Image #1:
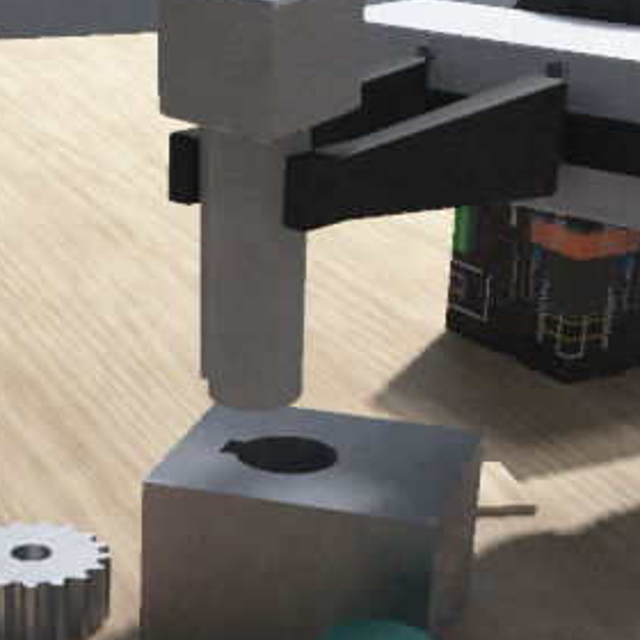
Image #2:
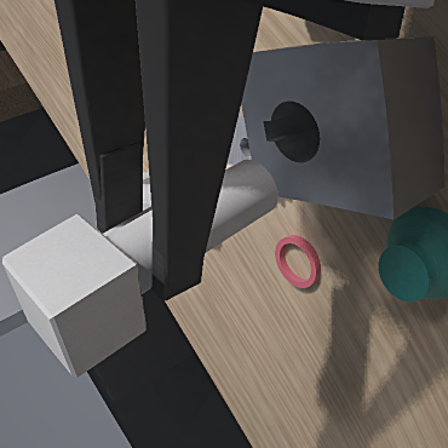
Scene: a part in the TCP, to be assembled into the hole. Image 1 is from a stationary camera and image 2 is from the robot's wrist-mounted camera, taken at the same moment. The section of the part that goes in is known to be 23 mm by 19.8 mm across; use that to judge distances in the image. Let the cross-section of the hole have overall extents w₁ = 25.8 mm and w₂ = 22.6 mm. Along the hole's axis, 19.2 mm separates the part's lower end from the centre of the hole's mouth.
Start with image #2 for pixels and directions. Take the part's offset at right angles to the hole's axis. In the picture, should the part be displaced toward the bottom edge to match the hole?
No

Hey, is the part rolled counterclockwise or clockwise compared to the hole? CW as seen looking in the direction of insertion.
Clockwise

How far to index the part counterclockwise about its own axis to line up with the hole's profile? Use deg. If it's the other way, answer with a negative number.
23

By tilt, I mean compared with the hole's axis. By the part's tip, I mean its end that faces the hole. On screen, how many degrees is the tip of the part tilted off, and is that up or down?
6°, up

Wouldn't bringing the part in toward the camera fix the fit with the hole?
Yes

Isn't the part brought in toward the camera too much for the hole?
No

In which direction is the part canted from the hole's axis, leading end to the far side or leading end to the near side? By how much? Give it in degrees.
Near side, 2 degrees

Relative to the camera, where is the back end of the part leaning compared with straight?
Away from the camera
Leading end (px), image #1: (254, 390)
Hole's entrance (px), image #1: (287, 454)
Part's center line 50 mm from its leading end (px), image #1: (258, 159)
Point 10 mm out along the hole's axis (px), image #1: (289, 411)
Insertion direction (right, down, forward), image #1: [-0.01, 0.91, 0.42]
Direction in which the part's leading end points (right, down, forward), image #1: [0.02, 0.86, 0.51]
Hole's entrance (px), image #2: (294, 132)
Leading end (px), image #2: (255, 186)
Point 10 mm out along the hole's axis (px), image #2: (275, 138)
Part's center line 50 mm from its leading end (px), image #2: (139, 255)
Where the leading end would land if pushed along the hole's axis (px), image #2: (292, 171)
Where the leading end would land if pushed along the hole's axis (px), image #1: (251, 476)

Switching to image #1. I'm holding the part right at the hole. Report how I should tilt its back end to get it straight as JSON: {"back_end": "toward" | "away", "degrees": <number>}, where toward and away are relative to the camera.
{"back_end": "away", "degrees": 6}

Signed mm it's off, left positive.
7.5 mm

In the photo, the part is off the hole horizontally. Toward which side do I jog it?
The right side
